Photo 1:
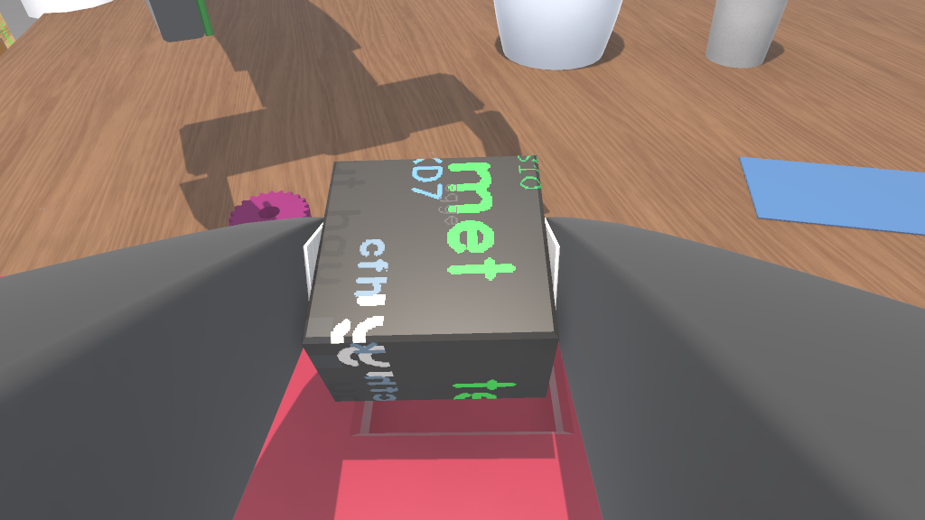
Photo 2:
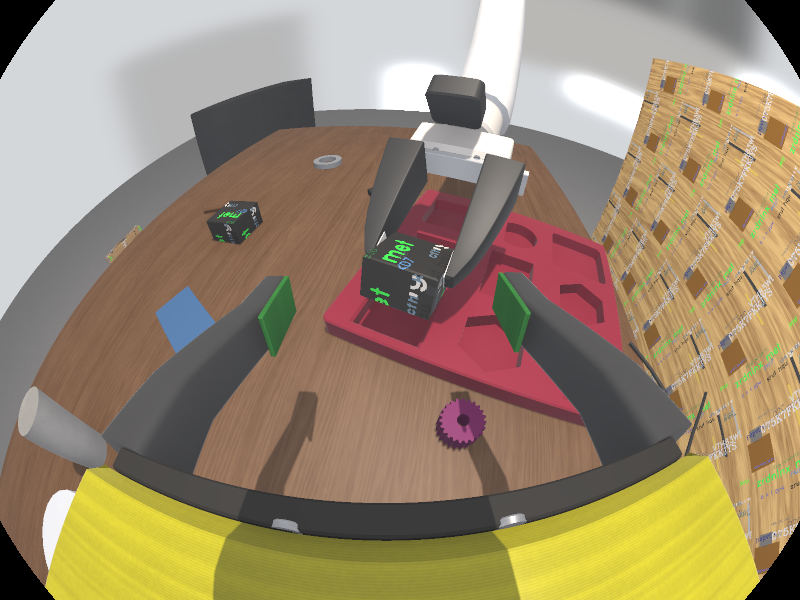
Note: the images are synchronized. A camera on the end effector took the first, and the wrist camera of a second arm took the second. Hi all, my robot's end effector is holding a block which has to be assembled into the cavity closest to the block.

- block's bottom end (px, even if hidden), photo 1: [441, 310]
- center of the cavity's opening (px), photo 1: [461, 348]
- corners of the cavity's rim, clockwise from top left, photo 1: [381, 286], [542, 284], [564, 426], [358, 428]
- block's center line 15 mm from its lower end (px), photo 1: [437, 276]
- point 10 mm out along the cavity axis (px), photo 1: [460, 322]
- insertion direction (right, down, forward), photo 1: [0.02, 0.76, 0.65]
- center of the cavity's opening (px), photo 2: [398, 307]
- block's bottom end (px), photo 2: [406, 290]
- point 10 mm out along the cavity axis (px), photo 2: [398, 298]
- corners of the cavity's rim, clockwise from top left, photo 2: [383, 276], [441, 295], [417, 345], [352, 320]
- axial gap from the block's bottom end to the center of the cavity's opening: 17.5 mm
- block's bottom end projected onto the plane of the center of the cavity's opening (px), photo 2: [405, 307]
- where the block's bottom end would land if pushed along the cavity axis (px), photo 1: [444, 355]

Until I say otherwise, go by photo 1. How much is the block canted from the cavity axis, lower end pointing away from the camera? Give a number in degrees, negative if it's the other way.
14

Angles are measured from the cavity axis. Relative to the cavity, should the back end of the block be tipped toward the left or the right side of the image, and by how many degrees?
Toward the right side, 2 degrees

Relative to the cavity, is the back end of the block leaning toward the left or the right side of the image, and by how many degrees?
Toward the left side, 2 degrees

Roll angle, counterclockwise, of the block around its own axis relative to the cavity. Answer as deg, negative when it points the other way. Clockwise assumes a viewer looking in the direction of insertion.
0

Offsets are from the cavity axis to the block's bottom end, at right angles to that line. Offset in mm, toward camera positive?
2.4 mm

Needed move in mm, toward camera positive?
-2.4 mm

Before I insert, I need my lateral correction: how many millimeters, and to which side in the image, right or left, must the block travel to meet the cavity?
4.6 mm, right

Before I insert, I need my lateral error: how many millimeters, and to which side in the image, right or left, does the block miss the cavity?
4.6 mm, left

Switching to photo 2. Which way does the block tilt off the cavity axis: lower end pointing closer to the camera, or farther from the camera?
closer

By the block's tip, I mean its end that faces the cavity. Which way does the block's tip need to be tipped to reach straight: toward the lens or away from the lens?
Away from the lens, by 12°.
